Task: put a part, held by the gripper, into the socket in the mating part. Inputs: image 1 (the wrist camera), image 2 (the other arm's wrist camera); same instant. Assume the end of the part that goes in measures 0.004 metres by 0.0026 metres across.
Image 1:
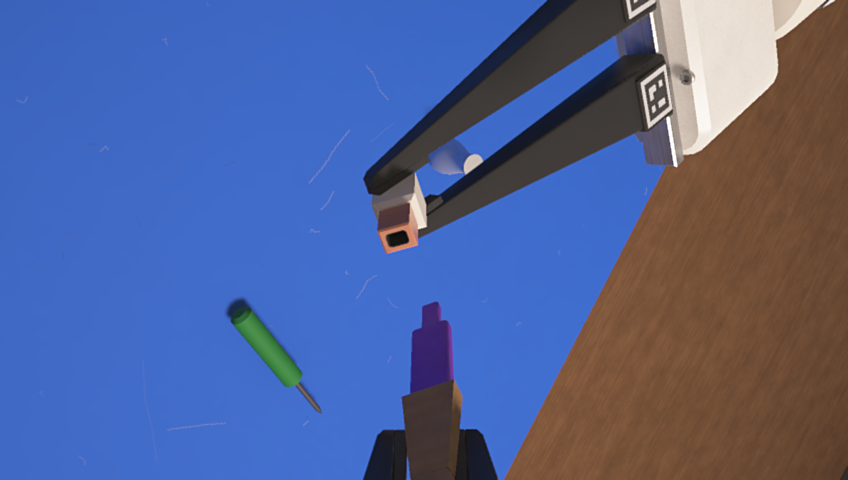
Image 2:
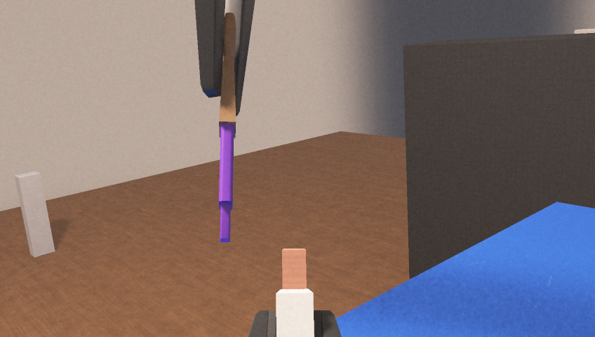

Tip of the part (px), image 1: (431, 307)
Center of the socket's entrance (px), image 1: (397, 238)
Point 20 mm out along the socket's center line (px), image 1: (394, 286)
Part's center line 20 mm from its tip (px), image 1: (431, 362)
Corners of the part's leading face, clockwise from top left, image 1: (421, 306), (437, 300), (442, 309), (425, 315)
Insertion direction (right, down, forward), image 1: [0.00, -0.47, 0.88]
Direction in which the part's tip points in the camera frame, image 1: [0.01, -0.48, 0.88]
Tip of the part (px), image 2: (225, 240)
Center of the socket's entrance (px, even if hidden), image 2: (293, 251)
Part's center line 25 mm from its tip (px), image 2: (227, 149)
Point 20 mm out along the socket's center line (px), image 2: (292, 177)
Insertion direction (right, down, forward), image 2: [0.01, 0.94, -0.33]
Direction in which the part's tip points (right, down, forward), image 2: [0.02, 0.94, -0.34]
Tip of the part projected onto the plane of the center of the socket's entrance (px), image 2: (224, 250)
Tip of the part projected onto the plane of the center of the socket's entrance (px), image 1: (431, 301)
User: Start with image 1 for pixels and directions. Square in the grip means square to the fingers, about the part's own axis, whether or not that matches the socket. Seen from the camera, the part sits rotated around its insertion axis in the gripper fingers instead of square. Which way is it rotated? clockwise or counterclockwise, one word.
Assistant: counterclockwise
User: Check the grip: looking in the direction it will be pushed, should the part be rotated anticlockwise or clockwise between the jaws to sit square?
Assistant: It should be rotated clockwise between the jaws.
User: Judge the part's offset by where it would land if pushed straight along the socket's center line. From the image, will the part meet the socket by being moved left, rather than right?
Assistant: Yes
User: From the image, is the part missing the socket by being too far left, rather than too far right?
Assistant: No
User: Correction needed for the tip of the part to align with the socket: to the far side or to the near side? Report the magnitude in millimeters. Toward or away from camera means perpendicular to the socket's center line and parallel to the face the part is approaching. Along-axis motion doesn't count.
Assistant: 15.8 mm to the near side
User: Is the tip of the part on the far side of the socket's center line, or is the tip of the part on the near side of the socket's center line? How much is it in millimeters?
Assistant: 15.8 mm to the far side
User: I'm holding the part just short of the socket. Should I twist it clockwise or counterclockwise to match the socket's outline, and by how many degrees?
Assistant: Clockwise, 6 degrees.
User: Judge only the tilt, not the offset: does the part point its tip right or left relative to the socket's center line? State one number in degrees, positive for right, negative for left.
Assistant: 0
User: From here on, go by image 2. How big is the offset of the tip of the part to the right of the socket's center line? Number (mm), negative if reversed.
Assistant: -17.6
